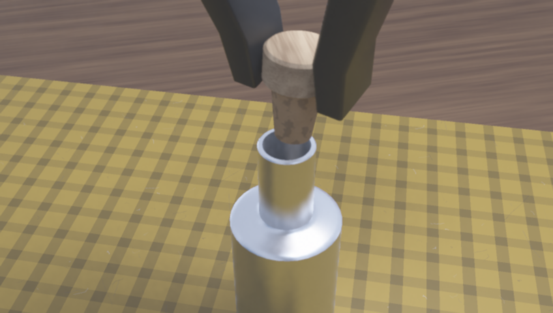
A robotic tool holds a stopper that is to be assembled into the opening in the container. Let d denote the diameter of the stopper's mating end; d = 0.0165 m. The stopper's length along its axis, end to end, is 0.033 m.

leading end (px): [293, 133]
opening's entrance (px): [286, 144]
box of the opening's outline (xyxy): [262, 129, 311, 160]
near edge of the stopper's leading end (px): [293, 144]
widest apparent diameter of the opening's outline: 49 px
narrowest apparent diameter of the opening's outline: 31 px
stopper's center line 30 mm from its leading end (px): [300, 55]
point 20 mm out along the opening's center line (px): [287, 97]
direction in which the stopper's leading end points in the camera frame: [-0.06, 0.78, 0.62]
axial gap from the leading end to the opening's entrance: 9.2 mm
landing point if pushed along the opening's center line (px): [292, 153]
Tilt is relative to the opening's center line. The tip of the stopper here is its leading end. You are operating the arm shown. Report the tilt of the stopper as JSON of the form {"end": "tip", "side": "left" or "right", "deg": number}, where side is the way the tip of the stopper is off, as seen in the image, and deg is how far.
{"end": "tip", "side": "left", "deg": 3}
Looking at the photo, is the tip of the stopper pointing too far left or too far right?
It's pointing too far left.
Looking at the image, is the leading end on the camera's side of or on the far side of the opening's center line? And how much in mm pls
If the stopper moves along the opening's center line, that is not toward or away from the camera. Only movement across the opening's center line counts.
camera's side, 5.2 mm
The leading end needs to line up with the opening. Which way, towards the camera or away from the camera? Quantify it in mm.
away, 5.2 mm
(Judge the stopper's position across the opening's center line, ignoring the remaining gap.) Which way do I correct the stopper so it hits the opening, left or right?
left
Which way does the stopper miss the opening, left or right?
right
